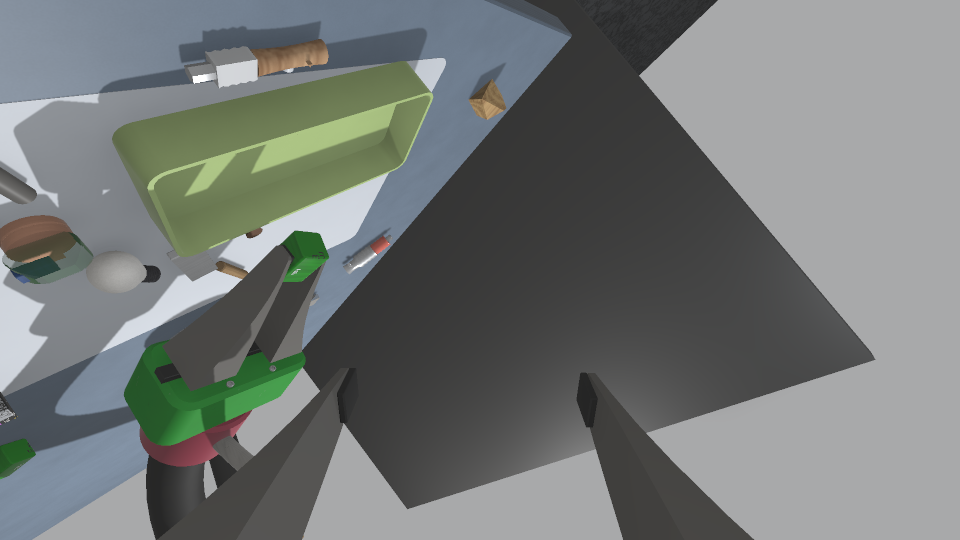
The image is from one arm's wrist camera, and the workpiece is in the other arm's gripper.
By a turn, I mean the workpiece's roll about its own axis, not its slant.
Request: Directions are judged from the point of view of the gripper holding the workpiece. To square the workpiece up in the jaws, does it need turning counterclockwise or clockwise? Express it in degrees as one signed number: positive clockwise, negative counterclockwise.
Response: 8
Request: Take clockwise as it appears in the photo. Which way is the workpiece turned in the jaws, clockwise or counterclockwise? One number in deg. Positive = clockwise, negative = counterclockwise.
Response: 8
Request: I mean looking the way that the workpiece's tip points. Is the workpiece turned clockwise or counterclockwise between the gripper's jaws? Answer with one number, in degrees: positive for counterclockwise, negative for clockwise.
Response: 8
